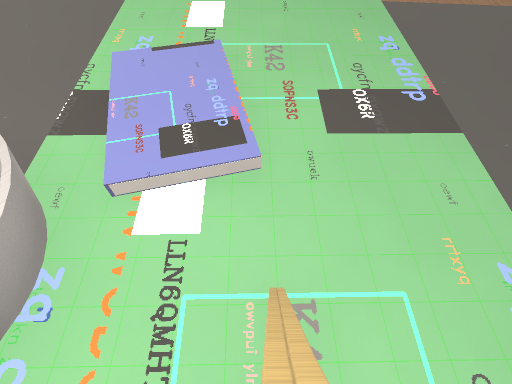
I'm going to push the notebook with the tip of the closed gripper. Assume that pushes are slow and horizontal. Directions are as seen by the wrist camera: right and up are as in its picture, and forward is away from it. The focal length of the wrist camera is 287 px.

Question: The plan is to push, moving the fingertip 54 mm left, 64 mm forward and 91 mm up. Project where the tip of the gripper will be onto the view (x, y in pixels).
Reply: (187, 119)

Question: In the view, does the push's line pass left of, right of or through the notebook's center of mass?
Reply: Through it

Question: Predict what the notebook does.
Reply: It slides along with almost no turn.
